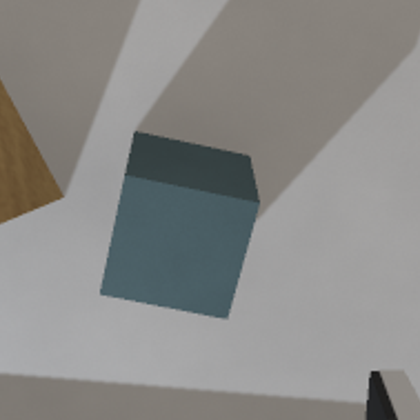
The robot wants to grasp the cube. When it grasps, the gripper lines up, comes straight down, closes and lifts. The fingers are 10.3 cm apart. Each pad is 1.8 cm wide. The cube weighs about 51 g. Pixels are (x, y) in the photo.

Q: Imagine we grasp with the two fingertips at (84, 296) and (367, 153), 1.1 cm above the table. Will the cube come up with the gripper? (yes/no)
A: no
